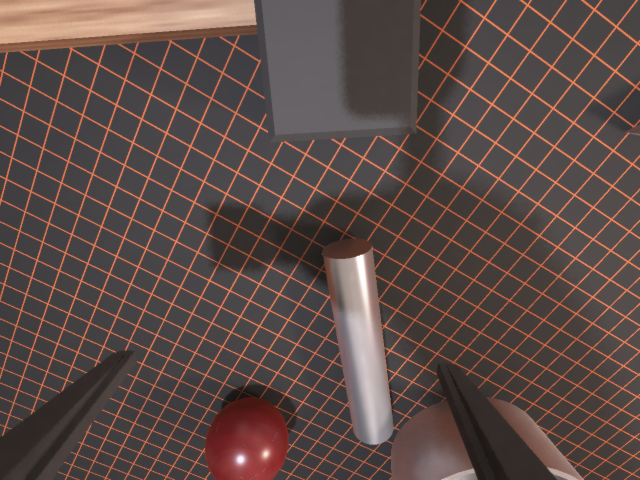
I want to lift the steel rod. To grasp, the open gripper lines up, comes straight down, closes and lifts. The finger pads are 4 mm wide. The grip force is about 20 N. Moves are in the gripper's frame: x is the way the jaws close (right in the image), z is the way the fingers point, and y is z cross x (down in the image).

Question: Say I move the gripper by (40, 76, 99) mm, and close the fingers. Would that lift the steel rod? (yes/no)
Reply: yes

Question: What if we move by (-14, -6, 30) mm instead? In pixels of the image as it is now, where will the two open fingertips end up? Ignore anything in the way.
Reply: (136, 287) and (378, 296)

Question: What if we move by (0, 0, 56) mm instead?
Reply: (198, 272) and (401, 280)

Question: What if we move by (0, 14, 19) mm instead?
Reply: (168, 351) and (416, 361)

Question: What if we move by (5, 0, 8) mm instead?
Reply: (165, 339) and (445, 350)

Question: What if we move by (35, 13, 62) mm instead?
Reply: (280, 294) and (471, 301)

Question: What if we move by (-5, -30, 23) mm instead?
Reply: (142, 234) and (415, 244)
